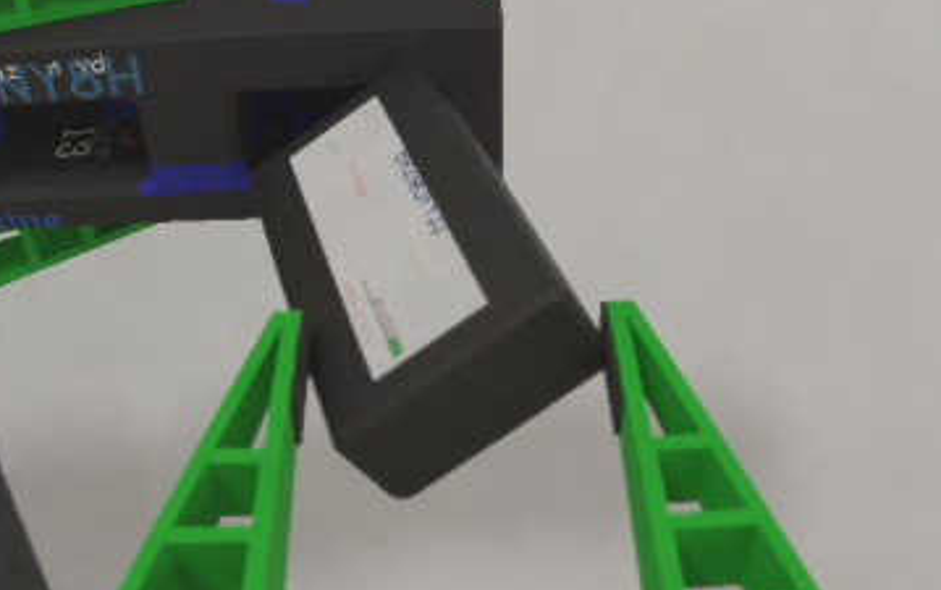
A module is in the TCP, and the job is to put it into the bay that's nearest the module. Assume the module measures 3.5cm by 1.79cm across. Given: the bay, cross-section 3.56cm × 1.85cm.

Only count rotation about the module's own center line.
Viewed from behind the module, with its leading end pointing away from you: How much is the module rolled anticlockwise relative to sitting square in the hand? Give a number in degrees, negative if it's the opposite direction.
+30
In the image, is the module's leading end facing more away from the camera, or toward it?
Away
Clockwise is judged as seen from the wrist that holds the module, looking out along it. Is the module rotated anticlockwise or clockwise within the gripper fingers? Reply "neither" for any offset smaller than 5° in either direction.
Anticlockwise
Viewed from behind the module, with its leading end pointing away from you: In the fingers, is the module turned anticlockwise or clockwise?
Anticlockwise
